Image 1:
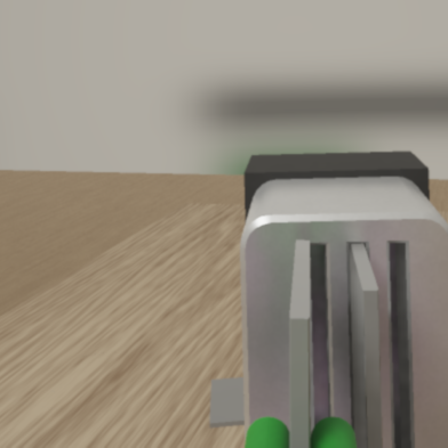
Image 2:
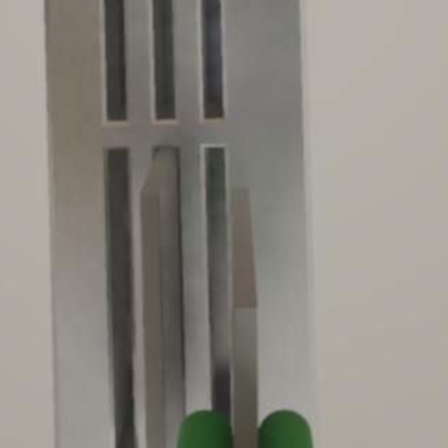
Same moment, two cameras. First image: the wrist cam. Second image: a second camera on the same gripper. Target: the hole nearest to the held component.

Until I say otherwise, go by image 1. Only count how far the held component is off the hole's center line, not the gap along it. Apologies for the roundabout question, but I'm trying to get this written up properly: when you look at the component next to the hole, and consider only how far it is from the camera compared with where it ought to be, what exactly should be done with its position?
Move it farther from the camera

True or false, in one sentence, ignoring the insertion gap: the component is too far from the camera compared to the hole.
False, it is not too far from the camera.

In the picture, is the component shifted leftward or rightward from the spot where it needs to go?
It's shifted leftward.

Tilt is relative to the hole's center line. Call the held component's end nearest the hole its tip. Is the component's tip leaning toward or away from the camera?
It's leaning away from the camera.

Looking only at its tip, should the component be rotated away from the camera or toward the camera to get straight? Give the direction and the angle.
Toward the camera, 2°

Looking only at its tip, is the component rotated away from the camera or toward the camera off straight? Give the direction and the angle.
Away from the camera, 2°
